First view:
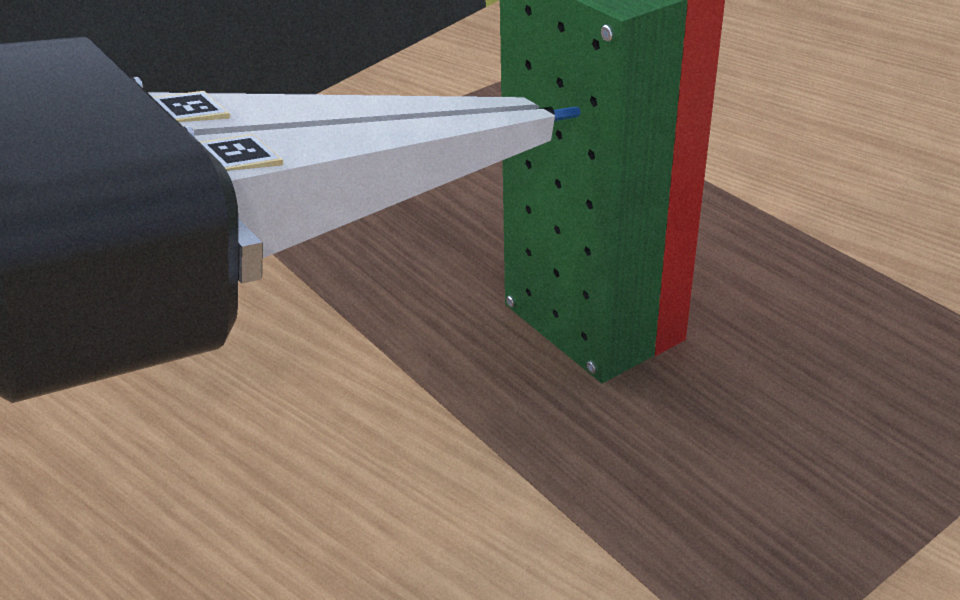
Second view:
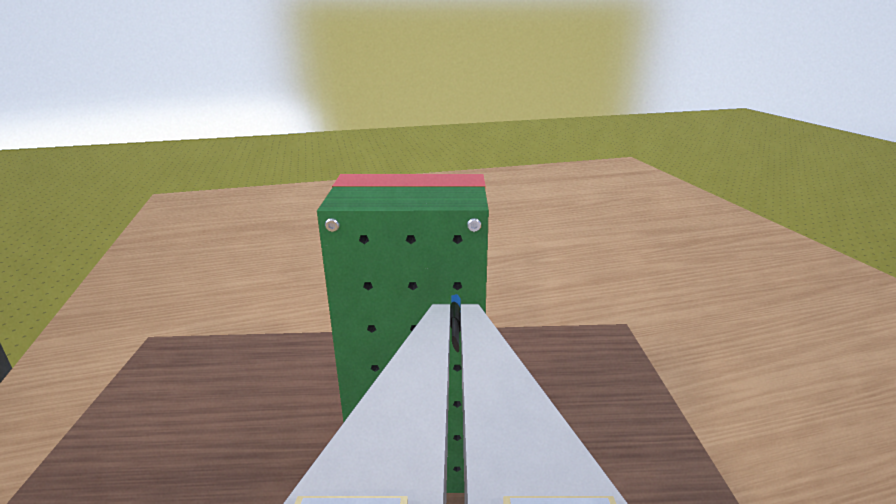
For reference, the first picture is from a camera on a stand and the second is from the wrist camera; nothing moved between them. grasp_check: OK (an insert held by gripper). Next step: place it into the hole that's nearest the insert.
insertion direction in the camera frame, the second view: [0.00, -0.43, 0.90]
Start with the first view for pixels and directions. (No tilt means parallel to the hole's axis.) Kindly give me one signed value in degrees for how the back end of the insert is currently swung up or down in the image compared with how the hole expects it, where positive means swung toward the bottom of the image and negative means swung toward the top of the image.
-9°
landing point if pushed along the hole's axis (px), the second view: (455, 290)
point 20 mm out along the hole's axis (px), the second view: (457, 312)
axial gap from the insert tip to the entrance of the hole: 6.4 mm
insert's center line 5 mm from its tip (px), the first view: (566, 113)
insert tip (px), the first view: (577, 111)
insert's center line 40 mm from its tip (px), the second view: (455, 342)
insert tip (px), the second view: (455, 298)
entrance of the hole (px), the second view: (457, 285)
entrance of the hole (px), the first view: (593, 101)
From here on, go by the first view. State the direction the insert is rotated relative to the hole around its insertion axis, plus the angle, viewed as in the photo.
counterclockwise, 17°
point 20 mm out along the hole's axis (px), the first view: (547, 119)
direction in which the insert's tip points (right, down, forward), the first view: [0.81, -0.22, 0.55]
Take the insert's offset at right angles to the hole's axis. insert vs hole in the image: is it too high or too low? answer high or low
low
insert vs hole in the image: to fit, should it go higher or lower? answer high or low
high
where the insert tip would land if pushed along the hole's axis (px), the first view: (591, 106)
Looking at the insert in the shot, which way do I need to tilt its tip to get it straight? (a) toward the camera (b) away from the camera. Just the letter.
a
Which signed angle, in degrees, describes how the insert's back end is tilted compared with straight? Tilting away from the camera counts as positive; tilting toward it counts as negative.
-6°
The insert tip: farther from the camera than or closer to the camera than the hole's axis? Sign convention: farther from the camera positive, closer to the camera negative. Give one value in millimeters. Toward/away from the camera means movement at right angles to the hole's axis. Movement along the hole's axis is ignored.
1.8
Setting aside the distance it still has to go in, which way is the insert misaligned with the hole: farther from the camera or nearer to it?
Farther
